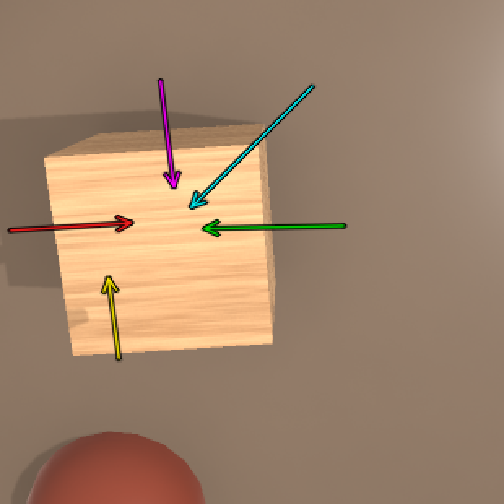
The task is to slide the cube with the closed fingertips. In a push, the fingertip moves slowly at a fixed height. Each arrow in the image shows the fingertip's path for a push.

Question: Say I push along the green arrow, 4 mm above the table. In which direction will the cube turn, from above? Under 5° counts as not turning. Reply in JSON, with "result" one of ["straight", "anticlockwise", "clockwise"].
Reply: {"result": "clockwise"}
